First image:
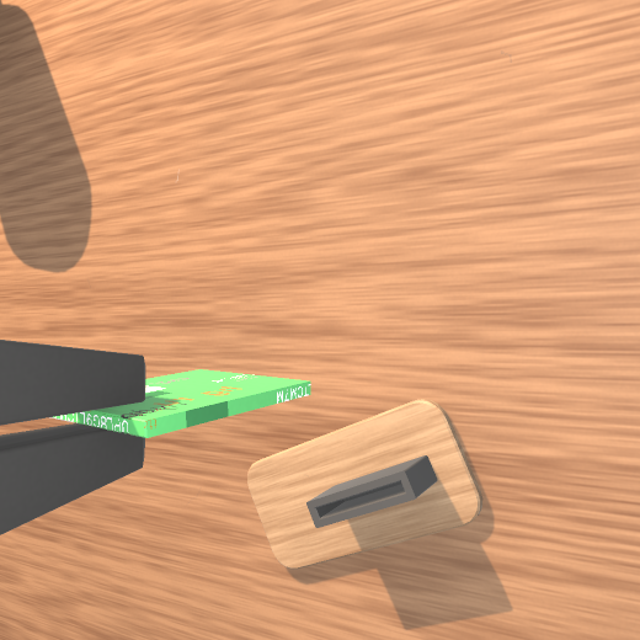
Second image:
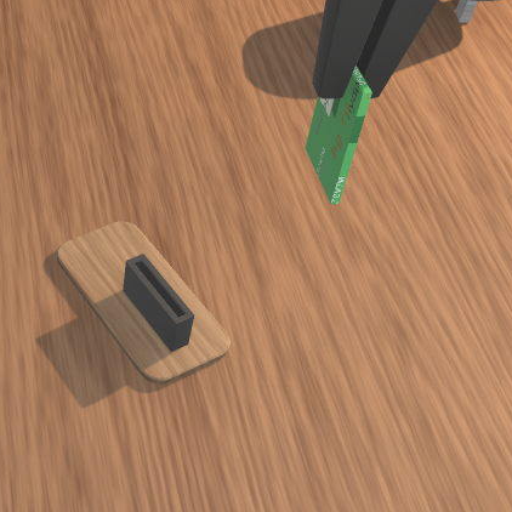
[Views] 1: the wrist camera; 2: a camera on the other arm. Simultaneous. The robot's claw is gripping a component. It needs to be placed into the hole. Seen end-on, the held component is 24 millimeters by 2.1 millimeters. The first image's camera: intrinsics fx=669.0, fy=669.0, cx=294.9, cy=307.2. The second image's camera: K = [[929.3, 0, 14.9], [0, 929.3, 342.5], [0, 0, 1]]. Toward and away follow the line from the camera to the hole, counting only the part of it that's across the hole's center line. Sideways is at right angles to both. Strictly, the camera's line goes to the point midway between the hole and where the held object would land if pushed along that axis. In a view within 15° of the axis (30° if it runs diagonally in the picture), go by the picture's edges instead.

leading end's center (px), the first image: x=252, y=380
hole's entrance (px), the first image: x=358, y=500
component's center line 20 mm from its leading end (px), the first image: x=157, y=401
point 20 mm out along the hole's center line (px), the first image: x=314, y=530
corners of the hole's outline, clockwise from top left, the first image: x=315, y=508, x=400, y=481, x=404, y=492, x=319, y=518
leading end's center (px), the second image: x=321, y=175
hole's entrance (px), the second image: x=159, y=287
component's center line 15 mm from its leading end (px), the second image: x=334, y=126
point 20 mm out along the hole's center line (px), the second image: x=166, y=242
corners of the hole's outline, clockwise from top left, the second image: x=134, y=262, x=141, y=260, x=185, y=313, x=178, y=316
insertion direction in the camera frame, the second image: [0.02, 0.60, 0.80]
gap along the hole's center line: 48.0 mm
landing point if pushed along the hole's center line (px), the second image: x=282, y=295
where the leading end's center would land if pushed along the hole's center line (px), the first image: x=378, y=346
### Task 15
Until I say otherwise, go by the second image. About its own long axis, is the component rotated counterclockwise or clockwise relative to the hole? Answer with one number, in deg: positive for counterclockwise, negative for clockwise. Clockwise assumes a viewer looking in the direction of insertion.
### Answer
-24
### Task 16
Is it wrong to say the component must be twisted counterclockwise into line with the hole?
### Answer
No
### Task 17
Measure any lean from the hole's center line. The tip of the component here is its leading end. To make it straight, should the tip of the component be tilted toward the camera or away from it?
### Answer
The tip should be tilted 6° away from the camera.
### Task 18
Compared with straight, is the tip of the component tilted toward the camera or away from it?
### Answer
The tip is tilted 6° toward the camera.
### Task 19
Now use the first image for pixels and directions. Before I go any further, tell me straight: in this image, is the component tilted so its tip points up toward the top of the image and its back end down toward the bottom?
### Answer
No
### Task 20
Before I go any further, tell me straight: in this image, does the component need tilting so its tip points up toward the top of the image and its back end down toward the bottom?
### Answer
Yes
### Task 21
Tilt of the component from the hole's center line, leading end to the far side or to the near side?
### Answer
near side
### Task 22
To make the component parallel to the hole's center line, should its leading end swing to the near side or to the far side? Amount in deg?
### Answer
5° to the far side
